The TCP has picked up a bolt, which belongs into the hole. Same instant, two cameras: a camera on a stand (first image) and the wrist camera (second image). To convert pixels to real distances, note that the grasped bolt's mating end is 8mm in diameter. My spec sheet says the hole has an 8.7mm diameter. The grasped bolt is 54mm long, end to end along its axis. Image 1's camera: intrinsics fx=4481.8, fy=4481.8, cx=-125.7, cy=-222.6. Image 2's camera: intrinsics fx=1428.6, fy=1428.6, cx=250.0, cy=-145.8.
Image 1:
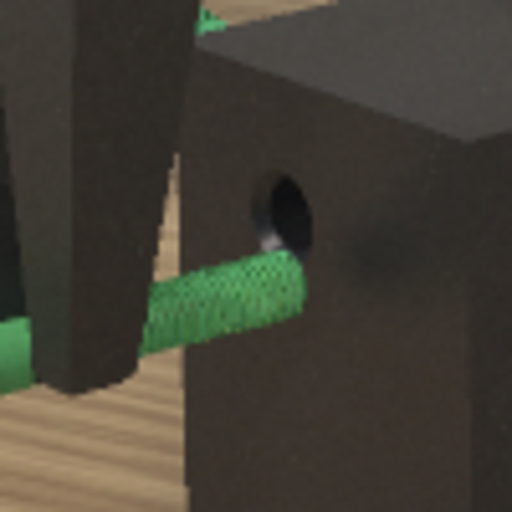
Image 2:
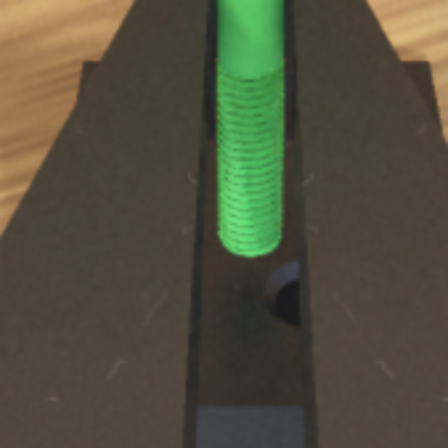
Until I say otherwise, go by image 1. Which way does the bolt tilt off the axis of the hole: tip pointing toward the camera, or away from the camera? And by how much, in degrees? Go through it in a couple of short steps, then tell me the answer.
Tip at [286, 282]
30 mm back along its center line: [74, 339]
If it were straight, that would be at [74, 339]
The difference has a component of 0.0 px away from the camera
At about 4.83 px/mm, that's 0.0 / 4.83 = 0.0 mm
Its rear end leans asin(0.0 / 30) = 0° that way
Answer: 0°
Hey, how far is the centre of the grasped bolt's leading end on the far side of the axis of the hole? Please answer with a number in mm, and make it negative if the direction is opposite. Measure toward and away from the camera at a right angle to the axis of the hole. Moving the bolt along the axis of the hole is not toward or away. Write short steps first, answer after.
Image 1: tip at [286, 282], hole at [282, 218]
Image 2: tip at [250, 235], hole at [310, 293]
Let g be the gap along the axis, d the offset away from image 1's camera, and s the offset downward in image 1
s ≈ 7.2 mm
In image 1 it looks 1.4 mm out along the axis: 0.81 g + 0.58 d = 1.4
In image 2 it looks -7.7 mm across the axis (right is positive): 0.89 d - 0.45 s = -7.7
Solving: g = 5.3 mm, d = -5.0 mm
Answer: -5.0
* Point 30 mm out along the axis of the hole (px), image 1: [73, 273]
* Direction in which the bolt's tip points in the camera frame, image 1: [0.84, -0.15, 0.53]
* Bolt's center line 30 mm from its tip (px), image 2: [250, 36]
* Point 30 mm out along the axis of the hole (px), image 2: [315, 98]
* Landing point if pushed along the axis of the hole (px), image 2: [250, 266]
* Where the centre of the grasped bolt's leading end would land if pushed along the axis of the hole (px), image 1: [322, 273]
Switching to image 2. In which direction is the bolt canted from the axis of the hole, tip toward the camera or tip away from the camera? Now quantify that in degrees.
0°
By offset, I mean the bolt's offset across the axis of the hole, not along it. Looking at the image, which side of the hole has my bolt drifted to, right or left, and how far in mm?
Left, 7.5 mm
